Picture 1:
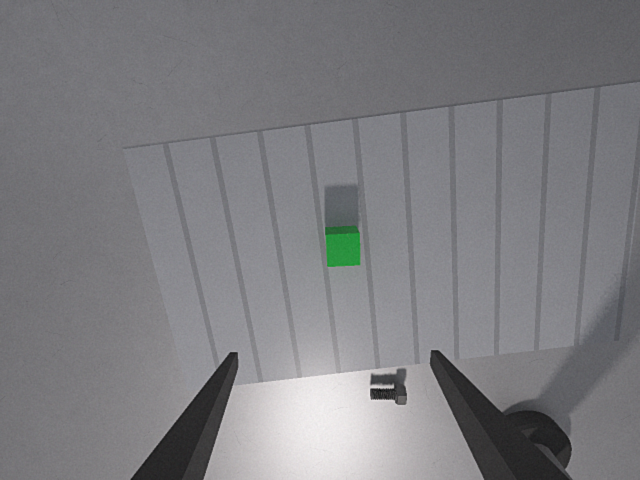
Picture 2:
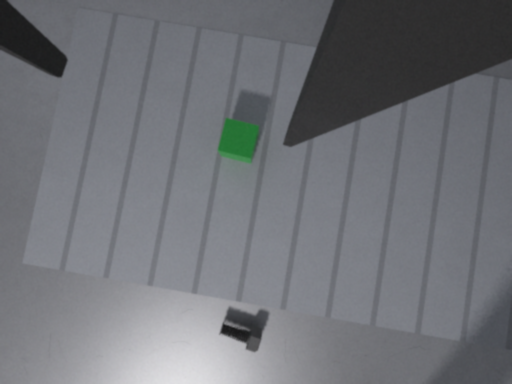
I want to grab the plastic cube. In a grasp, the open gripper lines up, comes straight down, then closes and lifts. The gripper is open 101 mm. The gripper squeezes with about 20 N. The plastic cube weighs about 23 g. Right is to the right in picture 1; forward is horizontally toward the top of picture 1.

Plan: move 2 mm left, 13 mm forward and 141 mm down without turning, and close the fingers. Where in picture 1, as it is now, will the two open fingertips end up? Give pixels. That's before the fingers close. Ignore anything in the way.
[268, 253] and [379, 253]

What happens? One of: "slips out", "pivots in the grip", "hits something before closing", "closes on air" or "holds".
holds

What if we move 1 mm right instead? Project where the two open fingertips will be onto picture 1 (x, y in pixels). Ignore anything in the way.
[239, 358] and [431, 356]

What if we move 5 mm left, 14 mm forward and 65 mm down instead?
[249, 285] and [394, 284]
